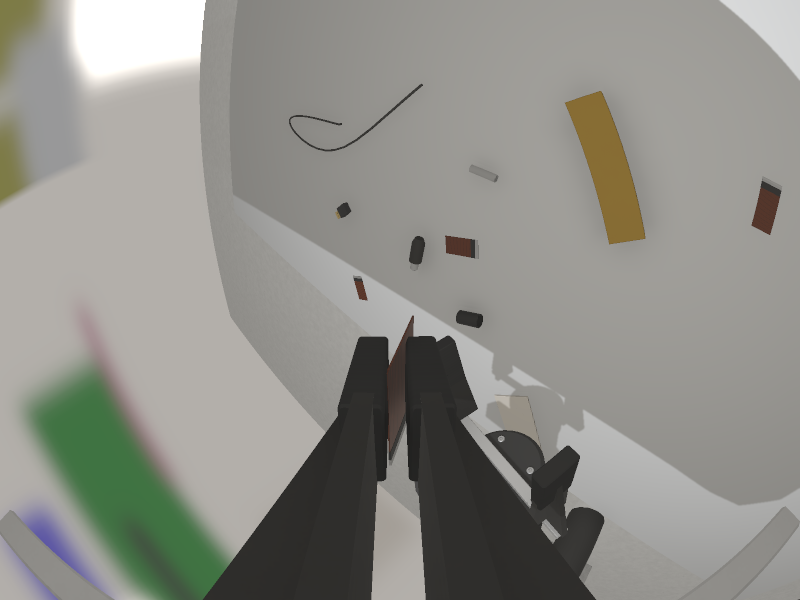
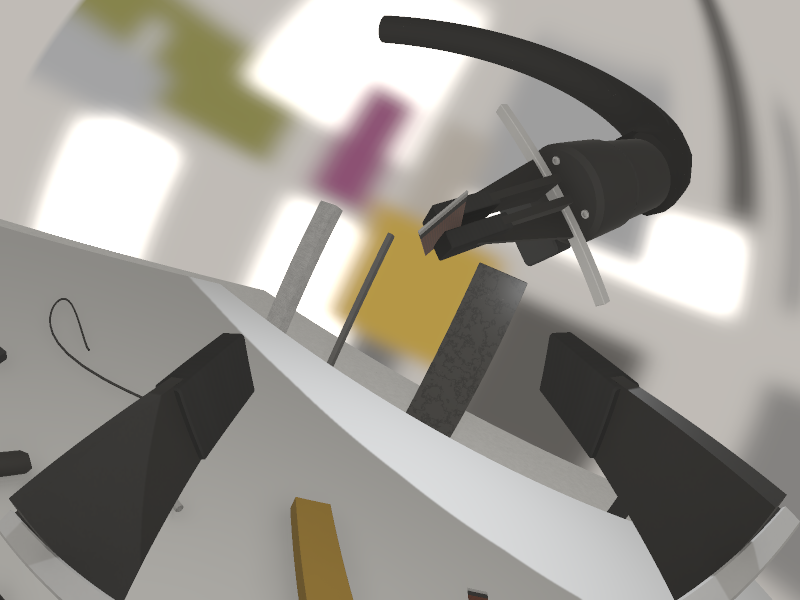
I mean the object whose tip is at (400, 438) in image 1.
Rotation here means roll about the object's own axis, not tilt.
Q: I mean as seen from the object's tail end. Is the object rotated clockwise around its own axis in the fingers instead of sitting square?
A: Yes
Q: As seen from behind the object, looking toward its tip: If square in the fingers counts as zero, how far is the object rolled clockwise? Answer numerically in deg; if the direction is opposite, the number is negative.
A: 17.4
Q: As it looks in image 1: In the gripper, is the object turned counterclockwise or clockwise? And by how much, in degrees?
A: Clockwise, 17.4 deg
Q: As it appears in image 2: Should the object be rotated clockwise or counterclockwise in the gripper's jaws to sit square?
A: Clockwise
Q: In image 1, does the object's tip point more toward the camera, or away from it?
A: Away
